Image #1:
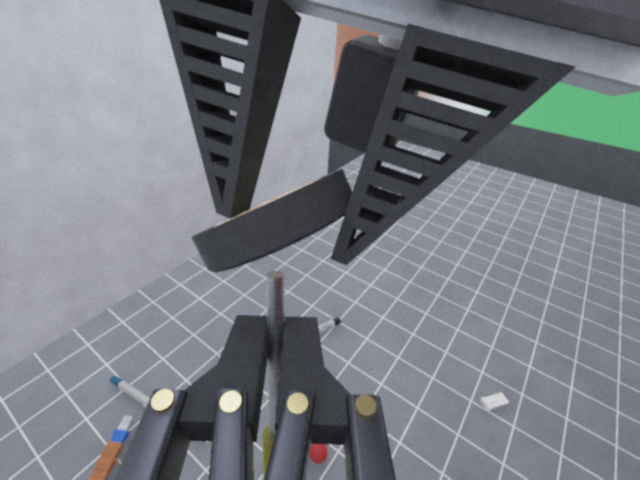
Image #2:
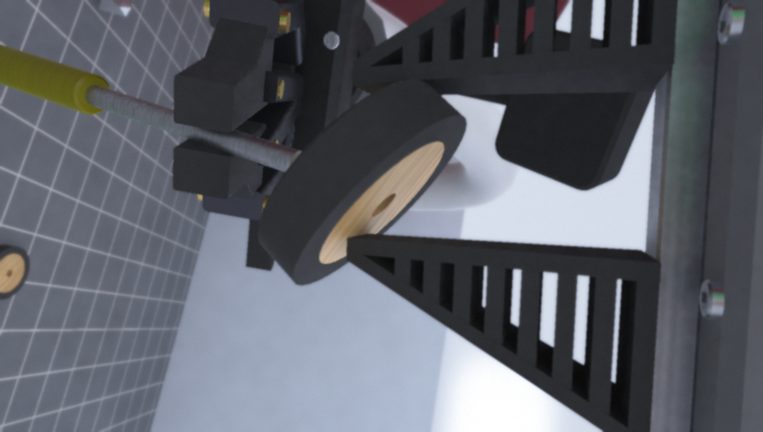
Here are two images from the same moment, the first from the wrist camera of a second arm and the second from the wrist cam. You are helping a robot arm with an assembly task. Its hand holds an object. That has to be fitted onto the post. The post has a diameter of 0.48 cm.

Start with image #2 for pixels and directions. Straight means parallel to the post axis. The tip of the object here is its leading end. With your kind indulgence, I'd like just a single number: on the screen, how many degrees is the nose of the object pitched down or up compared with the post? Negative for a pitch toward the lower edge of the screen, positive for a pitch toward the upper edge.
+26°
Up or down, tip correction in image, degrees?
Down 26°
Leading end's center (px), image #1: [283, 235]
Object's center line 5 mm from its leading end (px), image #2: [366, 187]
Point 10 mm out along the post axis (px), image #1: [275, 238]
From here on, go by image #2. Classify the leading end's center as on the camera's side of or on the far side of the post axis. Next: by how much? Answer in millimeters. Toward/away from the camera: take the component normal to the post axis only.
Camera's side, 1.0 mm
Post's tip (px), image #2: [297, 162]
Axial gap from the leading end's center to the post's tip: 10.8 mm
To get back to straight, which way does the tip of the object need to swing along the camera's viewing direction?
Away from the camera
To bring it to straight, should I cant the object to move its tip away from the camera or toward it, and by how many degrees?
Tip away from the camera, 3°
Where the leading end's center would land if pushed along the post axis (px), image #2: [297, 151]
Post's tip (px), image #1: [275, 274]
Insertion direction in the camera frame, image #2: [-0.90, -0.31, 0.31]
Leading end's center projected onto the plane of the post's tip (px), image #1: [283, 274]
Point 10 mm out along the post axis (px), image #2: [343, 178]
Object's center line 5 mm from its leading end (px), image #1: [275, 217]
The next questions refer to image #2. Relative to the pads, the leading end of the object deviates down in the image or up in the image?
Up
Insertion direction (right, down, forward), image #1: [-0.02, 0.95, 0.30]
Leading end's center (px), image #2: [347, 168]
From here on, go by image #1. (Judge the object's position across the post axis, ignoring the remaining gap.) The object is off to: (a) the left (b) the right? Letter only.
b
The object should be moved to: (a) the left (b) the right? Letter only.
a
